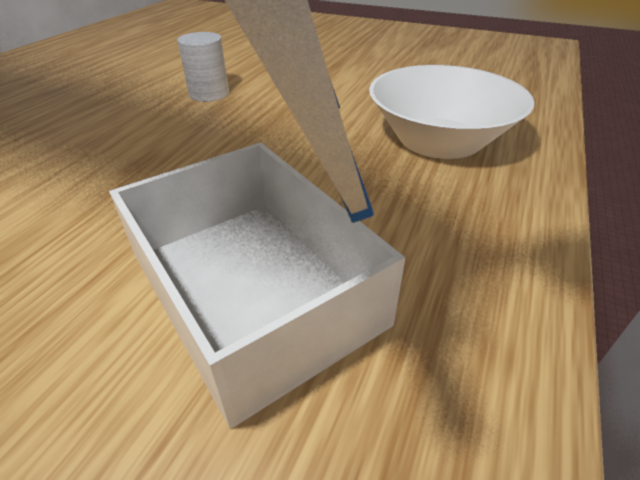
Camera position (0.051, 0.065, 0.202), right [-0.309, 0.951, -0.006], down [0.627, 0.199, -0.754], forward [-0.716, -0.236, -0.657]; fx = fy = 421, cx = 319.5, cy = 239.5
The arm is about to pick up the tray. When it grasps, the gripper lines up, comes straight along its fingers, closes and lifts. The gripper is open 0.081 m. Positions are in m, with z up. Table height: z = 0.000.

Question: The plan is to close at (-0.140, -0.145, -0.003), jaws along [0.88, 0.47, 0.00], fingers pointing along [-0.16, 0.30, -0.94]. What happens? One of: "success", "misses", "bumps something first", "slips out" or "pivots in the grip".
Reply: bumps something first
